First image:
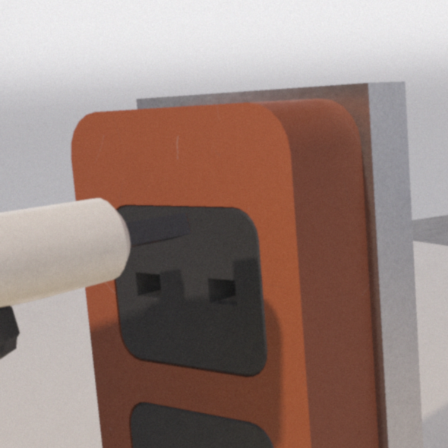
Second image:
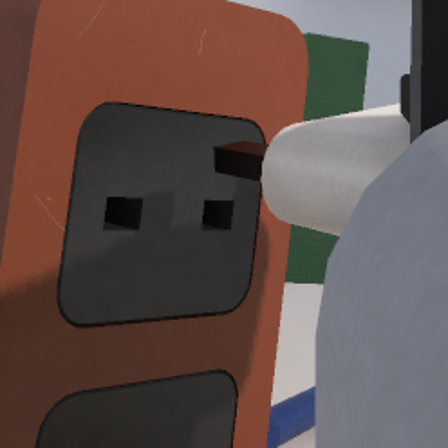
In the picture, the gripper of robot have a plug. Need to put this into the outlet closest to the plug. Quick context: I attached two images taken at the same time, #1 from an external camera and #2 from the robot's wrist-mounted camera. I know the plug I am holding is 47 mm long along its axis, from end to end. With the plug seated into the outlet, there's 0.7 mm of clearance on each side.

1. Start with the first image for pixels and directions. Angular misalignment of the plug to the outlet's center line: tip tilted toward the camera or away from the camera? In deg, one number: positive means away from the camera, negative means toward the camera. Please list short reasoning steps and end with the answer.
Tip at [147, 236]
20 mm back along its center line: [55, 253]
If it were straight, that would be at [62, 252]
The difference has a component of 7.9 px away from the camera
At about 3.52 px/mm, that's 7.9 / 3.52 = 2.2 mm
Its rear end leans asin(2.2 / 20) = 6° that way, so its tip points toward the camera
So: -6

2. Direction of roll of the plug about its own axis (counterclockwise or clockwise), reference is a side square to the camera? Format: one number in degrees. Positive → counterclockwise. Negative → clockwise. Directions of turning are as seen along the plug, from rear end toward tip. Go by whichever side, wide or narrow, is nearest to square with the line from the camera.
4

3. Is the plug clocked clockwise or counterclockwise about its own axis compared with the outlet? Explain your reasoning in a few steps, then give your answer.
Across its tip, its midline runs from [144, 226] to [149, 246]
Matched to the outlet, that would run from [146, 225] to [148, 246]
So it's rolled about 13° counterclockwise
So: counterclockwise

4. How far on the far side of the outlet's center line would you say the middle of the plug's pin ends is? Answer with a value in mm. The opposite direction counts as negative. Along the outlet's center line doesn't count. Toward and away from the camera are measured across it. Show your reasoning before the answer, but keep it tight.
The first image: tip at [147, 236], outlet at [184, 288]
The second image: tip at [278, 145], outlet at [173, 214]
Let g be the gap along the axis, d the offset away from the first image's camera, and s the offset downward in the first image
s ≈ -12.1 mm
In the first image it looks 4.2 mm out along the axis: 0.73 g + 0.68 d + 0.03 s = 4.2
In the second image it looks 14.5 mm out along the axis: 0.69 g - 0.68 d + 0.25 s = 14.5
Solving: g = 15.6 mm, d = -10.0 mm
So: -10.0
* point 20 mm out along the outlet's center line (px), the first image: [111, 308]
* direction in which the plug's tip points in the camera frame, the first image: [0.65, -0.18, 0.74]
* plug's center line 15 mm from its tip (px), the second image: [344, 155]
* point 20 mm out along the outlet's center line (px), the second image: [259, 234]
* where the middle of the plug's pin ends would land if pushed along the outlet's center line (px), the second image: [212, 136]
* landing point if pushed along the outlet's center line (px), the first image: [203, 224]
